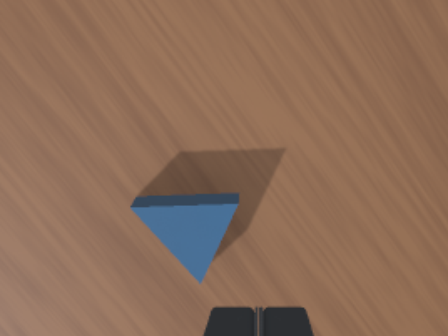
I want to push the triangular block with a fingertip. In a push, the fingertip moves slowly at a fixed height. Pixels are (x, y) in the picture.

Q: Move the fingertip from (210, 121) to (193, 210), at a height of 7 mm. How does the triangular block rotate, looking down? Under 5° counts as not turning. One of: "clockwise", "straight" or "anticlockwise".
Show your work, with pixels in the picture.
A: In the picture, it goes mostly down.
The center of mass is at (191, 226).
The push's line passes through the center of mass.
Pushing down, through the center of mass, slides it with almost no turn.
Answer: straight
